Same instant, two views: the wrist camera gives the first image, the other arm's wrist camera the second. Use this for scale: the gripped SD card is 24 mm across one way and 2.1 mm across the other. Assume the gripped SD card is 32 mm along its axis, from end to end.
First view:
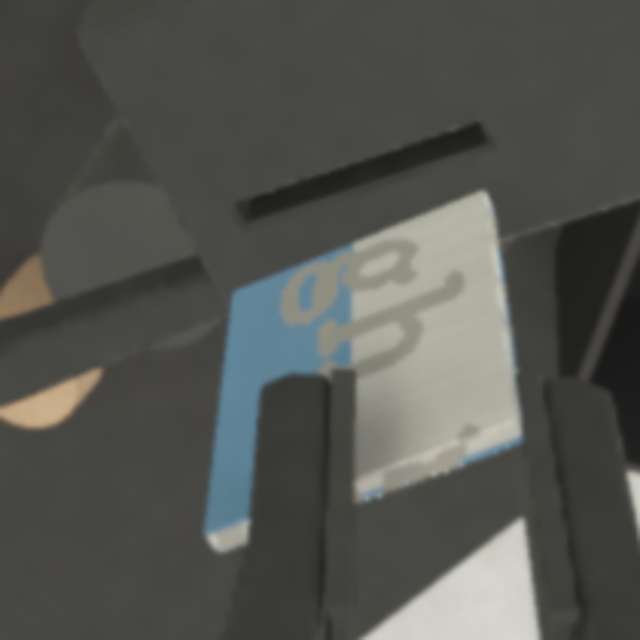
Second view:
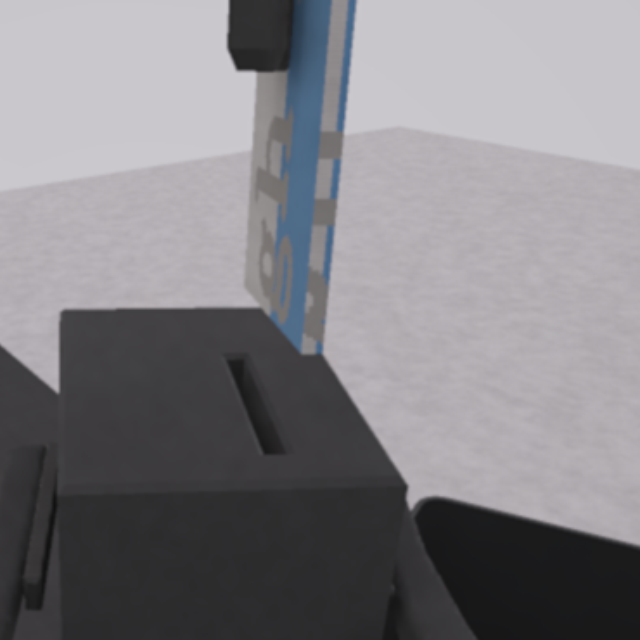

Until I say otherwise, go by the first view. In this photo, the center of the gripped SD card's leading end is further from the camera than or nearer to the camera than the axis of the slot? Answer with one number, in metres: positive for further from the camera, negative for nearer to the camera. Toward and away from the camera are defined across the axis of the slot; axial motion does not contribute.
+0.0017

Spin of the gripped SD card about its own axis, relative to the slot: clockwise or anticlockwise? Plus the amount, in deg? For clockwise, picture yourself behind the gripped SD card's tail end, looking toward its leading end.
Anticlockwise, 3°

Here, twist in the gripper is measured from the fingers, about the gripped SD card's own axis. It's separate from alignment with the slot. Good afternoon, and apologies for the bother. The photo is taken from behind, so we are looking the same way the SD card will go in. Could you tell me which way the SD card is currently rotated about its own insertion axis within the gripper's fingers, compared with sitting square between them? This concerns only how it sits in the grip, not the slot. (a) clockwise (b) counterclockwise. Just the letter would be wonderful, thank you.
b

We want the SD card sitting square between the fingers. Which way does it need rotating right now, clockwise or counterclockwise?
It needs rotating clockwise, by 27°.

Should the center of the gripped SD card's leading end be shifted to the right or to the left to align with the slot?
Left

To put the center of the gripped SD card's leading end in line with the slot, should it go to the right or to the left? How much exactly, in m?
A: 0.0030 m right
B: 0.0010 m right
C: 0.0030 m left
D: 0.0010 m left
D

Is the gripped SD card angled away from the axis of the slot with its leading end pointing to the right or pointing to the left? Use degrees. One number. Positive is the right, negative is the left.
-4

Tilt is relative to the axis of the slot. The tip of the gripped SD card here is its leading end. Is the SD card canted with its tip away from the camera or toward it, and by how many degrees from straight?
Tip away from the camera, 2°

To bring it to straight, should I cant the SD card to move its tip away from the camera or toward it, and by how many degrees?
Tip toward the camera, 2°

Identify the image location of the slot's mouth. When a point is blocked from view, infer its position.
(359, 177)

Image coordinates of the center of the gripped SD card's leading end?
(361, 250)

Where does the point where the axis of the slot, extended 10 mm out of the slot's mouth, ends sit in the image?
(351, 236)

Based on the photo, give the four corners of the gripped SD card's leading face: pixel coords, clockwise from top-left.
(233, 290), (483, 189), (493, 208), (244, 308)

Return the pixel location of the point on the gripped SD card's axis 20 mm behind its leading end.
(361, 387)

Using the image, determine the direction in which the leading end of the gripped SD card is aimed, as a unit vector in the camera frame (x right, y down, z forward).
[-0.01, -0.55, 0.83]

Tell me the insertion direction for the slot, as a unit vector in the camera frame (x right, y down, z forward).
[0.05, -0.57, 0.82]

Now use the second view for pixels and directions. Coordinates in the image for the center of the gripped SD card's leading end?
(278, 318)

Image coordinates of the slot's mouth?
(253, 398)

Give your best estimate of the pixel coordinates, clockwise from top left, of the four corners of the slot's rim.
(225, 355), (245, 354), (288, 451), (264, 452)

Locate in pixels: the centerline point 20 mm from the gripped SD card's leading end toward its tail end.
(293, 121)

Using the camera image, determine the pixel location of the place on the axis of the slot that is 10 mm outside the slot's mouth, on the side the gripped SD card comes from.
(260, 313)

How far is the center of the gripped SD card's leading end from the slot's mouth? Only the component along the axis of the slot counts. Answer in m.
0.0094 m

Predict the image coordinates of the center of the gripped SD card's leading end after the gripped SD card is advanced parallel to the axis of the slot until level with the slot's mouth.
(271, 397)

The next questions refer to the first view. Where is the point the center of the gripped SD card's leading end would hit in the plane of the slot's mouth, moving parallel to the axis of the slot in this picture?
(367, 194)

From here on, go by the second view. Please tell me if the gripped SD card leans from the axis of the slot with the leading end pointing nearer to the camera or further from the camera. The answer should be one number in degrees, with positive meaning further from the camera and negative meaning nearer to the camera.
-4

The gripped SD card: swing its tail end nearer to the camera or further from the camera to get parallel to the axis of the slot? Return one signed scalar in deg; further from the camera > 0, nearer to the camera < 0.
-4
